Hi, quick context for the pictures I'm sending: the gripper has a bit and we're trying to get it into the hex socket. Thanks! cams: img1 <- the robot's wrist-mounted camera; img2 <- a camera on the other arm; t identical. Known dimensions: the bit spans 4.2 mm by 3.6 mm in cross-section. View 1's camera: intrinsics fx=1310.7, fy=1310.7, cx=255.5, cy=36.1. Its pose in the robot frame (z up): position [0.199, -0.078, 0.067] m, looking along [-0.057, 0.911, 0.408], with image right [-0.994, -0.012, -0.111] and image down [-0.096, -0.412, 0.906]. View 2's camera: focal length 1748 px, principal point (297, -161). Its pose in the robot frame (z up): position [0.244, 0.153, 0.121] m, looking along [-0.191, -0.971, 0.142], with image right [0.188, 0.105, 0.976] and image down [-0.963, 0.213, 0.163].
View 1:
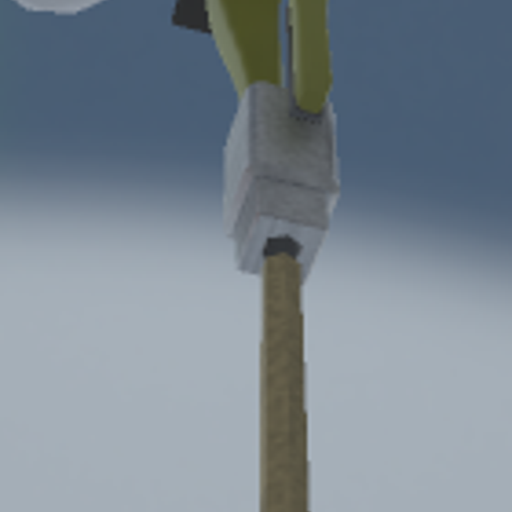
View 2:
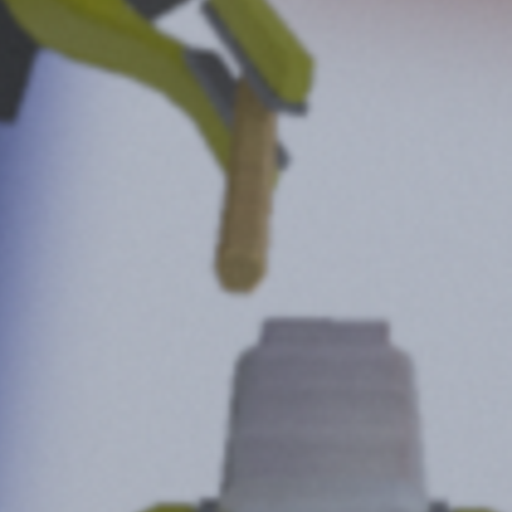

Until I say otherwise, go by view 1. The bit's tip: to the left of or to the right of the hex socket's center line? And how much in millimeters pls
left, 0.2 mm
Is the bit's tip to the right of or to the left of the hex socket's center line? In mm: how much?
left, 0.2 mm
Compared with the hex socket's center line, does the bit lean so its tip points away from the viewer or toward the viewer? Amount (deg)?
0°
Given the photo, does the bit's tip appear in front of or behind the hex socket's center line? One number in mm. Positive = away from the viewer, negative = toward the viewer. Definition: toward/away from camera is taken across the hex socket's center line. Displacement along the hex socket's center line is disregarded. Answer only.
-6.9
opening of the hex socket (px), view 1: (281, 251)
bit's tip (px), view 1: (280, 267)
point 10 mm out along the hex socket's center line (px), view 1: (283, 315)
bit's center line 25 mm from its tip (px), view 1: (284, 467)
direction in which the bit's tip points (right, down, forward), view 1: [0.00, -0.52, 0.86]
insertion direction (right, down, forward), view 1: [0.00, -0.52, 0.85]
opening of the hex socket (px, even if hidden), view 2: (324, 370)
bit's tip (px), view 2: (239, 273)
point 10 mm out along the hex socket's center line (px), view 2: (325, 305)
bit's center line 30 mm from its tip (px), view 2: (254, 130)
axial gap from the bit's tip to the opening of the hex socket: 10.4 mm
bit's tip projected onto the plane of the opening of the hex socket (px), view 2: (232, 338)
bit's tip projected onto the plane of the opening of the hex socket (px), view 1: (279, 201)
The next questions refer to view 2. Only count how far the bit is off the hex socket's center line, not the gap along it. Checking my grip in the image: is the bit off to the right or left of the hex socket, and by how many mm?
Left, 6.6 mm
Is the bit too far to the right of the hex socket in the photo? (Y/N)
N
